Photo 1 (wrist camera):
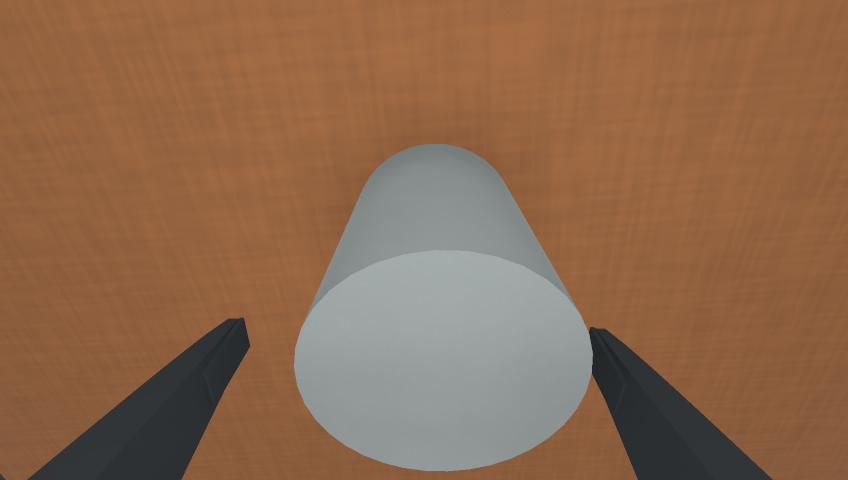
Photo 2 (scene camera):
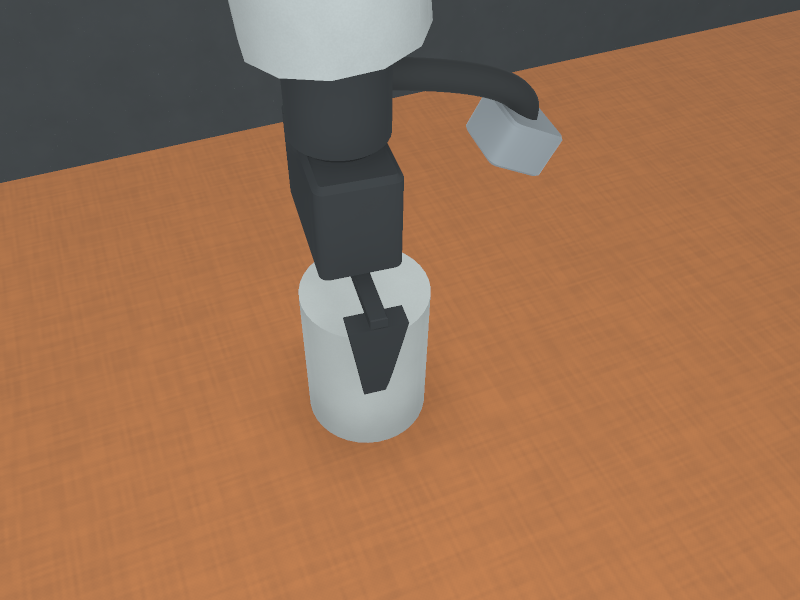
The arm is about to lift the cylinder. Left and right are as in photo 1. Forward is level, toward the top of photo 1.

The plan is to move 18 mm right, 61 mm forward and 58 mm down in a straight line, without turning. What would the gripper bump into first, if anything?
The cylinder
